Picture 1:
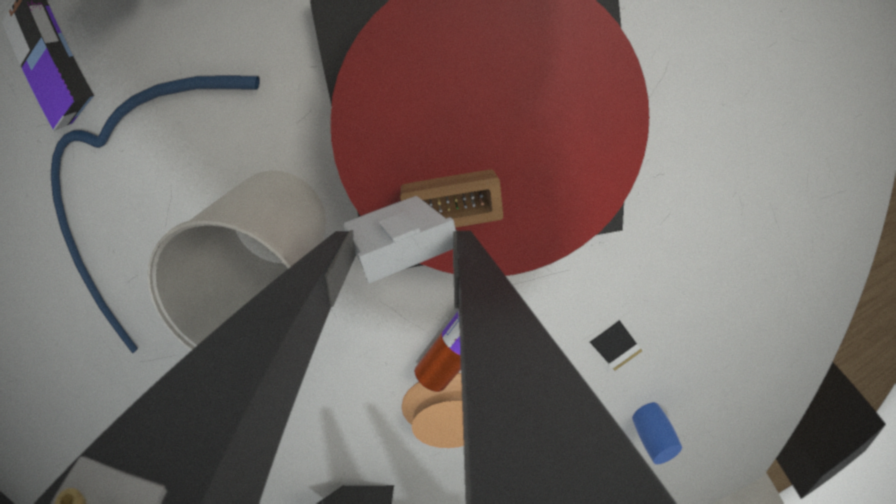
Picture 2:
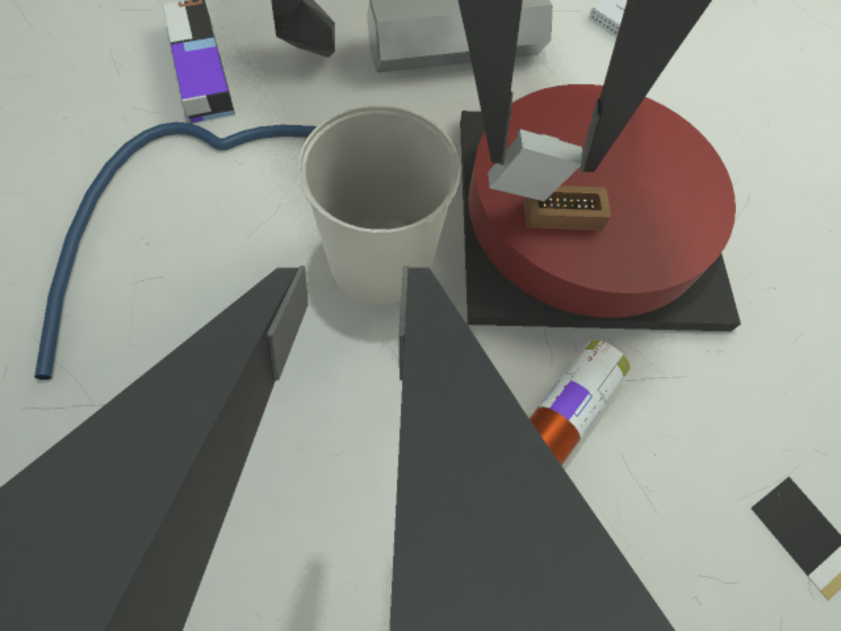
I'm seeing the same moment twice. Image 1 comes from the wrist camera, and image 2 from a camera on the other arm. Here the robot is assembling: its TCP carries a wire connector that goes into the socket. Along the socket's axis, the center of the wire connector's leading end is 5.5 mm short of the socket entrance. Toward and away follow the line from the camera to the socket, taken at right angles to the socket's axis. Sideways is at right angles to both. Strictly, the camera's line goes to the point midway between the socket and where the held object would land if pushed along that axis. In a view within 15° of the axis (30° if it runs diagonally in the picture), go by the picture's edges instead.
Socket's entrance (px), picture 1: (453, 206)
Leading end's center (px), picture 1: (383, 220)
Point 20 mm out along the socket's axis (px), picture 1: (459, 231)
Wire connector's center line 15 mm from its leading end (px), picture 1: (397, 236)
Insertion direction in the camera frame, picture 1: [-0.09, -0.48, 0.87]
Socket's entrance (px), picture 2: (569, 200)
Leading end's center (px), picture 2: (516, 187)
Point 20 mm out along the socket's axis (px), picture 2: (583, 170)
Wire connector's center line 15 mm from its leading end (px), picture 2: (536, 165)
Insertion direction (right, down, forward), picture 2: [-0.05, 0.46, 0.89]
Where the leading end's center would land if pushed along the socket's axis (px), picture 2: (513, 195)
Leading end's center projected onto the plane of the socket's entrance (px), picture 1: (384, 213)
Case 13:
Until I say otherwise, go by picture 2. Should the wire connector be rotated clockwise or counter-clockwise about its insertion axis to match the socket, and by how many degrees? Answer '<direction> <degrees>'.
clockwise 3
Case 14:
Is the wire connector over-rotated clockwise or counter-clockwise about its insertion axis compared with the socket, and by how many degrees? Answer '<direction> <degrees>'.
counter-clockwise 3
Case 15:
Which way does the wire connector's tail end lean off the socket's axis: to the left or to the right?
Right
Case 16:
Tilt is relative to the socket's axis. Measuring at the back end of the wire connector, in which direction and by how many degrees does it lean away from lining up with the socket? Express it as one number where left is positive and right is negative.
-19°
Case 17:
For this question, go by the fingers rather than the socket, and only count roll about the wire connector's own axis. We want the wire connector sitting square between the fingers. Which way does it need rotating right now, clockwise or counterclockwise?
It needs rotating clockwise, by 12°.
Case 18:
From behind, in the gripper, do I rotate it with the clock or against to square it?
with
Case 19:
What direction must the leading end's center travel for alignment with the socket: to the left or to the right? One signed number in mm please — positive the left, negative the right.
-23.0
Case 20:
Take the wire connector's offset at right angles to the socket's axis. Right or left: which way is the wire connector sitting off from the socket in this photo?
left
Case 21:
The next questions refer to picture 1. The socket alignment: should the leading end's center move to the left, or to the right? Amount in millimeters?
Right, 24.0 mm
